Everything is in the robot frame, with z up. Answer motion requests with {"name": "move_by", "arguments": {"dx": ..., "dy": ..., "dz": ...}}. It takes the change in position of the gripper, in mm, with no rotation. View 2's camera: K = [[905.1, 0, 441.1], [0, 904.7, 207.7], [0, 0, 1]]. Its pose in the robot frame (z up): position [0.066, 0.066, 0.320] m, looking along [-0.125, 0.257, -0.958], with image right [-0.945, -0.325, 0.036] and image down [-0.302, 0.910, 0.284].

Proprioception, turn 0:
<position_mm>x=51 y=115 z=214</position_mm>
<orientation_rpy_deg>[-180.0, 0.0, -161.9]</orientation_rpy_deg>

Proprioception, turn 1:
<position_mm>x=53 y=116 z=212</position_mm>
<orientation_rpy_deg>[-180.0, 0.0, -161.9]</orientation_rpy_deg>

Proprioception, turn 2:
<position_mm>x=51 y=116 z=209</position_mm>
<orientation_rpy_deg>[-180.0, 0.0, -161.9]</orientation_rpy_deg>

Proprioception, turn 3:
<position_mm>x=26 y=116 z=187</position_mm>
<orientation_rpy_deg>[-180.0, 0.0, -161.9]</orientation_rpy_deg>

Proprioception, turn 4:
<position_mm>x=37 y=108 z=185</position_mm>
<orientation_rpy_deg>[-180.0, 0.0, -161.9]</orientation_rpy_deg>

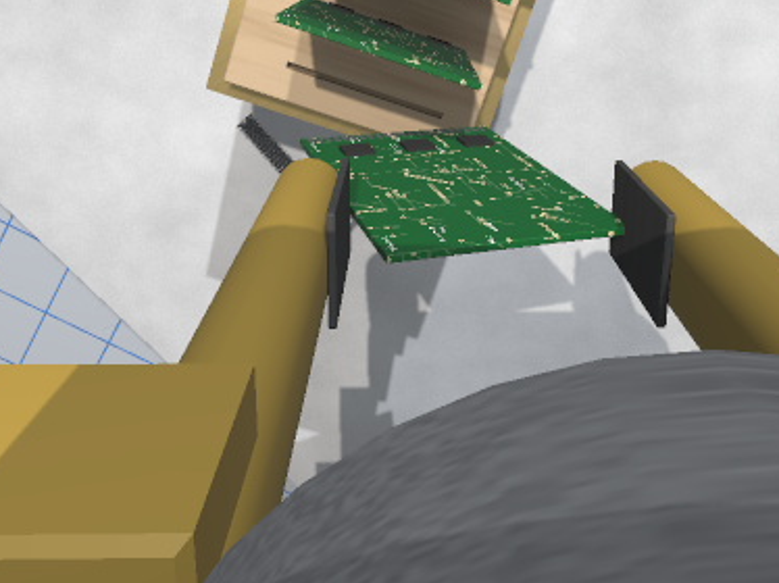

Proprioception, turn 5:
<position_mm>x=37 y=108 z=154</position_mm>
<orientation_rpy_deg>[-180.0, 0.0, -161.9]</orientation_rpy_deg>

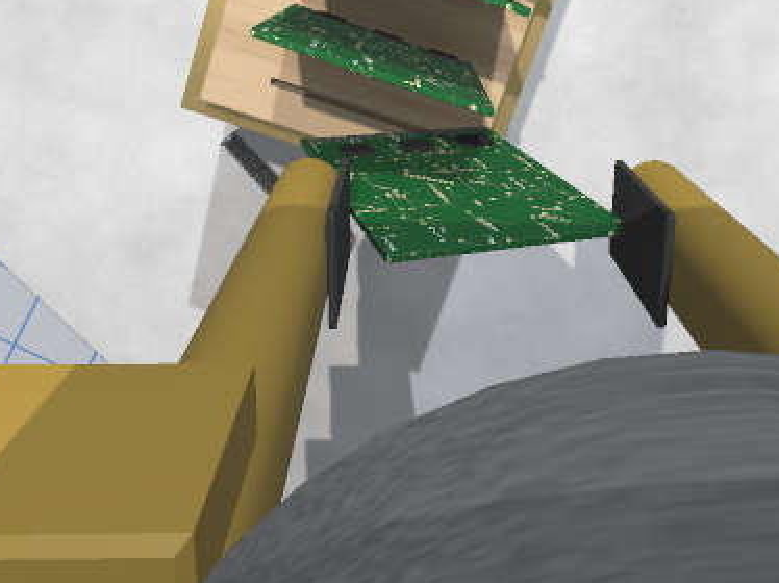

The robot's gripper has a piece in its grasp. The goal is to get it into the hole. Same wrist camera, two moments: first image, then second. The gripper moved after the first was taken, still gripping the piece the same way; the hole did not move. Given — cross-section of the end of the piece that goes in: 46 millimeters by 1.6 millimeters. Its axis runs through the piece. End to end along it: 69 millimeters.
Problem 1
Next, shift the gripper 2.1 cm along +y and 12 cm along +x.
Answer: {"name": "move_by", "arguments": {"dx": 120, "dy": 21, "dz": 0}}

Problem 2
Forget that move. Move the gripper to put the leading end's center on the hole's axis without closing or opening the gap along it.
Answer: {"name": "move_by", "arguments": {"dx": 10, "dy": 0, "dz": 0}}
